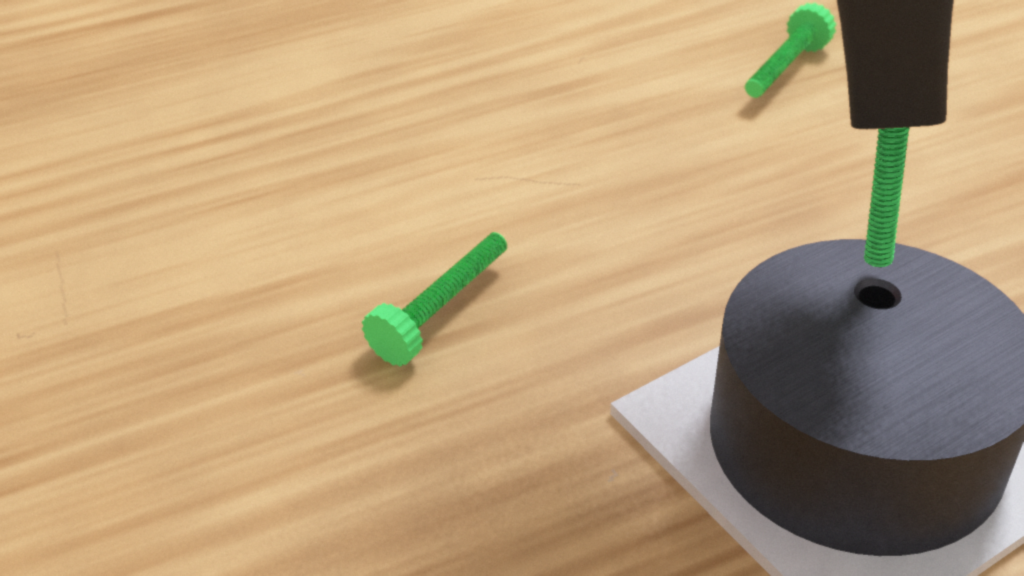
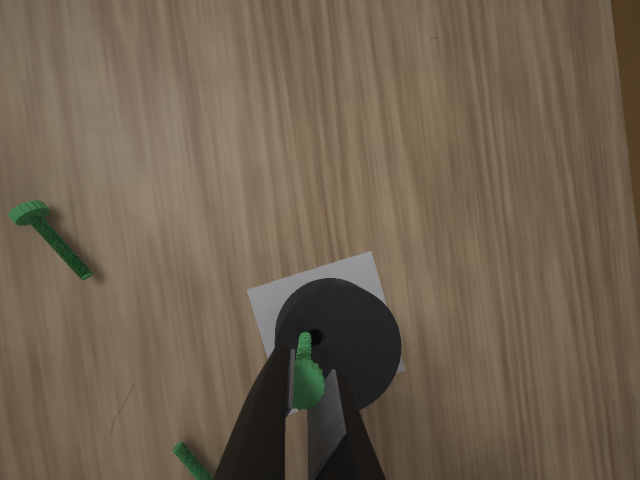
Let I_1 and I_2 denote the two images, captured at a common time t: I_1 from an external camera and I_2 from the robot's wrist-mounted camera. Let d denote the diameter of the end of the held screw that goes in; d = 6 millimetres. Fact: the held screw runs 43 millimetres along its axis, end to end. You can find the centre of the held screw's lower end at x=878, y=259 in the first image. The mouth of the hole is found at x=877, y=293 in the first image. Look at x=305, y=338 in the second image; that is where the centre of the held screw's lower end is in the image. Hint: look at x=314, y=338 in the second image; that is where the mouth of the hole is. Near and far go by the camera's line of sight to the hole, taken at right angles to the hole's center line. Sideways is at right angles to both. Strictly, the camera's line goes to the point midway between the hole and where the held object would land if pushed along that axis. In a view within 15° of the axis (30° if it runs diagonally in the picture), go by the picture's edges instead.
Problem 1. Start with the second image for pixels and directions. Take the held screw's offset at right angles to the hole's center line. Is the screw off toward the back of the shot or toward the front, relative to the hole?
Toward the front
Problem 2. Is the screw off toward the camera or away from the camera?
toward the camera
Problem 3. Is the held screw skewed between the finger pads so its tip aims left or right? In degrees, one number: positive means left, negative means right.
-6.3
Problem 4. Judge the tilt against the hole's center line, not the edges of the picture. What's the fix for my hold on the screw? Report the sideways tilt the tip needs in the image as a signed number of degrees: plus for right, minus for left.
-7.1°
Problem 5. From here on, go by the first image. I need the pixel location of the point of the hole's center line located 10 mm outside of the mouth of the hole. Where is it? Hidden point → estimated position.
x=886, y=256
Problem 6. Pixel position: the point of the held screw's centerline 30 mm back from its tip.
x=893, y=131
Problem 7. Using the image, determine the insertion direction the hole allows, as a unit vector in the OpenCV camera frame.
[0.01, 0.74, 0.67]
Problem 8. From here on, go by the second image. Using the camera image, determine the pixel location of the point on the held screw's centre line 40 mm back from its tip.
x=302, y=382
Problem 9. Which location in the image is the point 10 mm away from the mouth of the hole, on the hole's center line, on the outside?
x=317, y=346
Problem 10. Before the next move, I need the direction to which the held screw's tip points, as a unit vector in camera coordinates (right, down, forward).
[-0.02, -0.02, 1.00]
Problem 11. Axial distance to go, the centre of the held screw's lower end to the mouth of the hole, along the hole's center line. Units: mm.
4.6 mm
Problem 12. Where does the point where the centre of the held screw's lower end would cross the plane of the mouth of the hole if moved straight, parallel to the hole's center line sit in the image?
x=304, y=334
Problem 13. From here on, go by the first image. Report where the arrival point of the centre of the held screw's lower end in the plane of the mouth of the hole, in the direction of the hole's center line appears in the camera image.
x=874, y=276
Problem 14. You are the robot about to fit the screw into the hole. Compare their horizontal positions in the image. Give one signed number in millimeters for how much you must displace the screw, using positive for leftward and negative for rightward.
-1.5 mm
